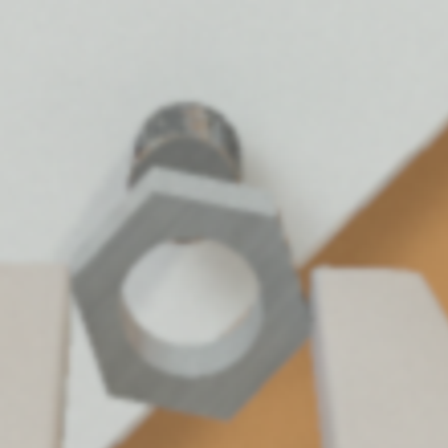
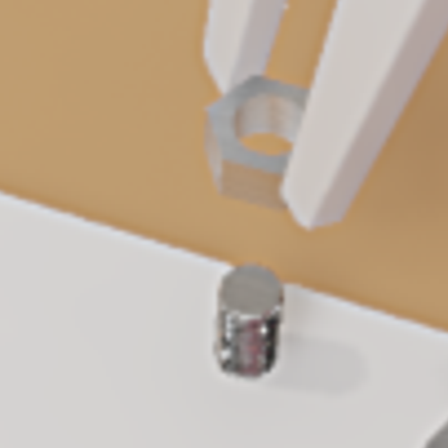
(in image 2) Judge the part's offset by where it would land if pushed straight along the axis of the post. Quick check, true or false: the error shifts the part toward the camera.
False
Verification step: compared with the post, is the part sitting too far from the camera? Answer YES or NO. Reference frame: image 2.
YES
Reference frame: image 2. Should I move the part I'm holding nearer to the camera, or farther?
I should move it nearer.
